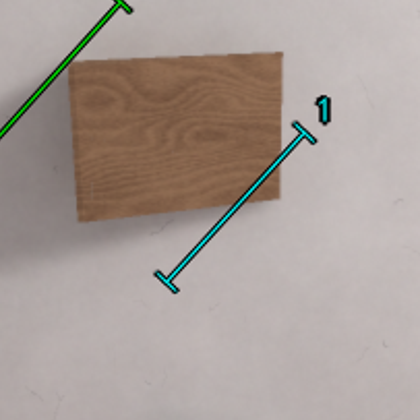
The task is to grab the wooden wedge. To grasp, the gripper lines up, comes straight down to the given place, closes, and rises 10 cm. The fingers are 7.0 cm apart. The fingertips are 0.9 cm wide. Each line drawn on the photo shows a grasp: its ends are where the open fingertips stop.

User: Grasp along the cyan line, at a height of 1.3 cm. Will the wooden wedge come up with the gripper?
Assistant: No.
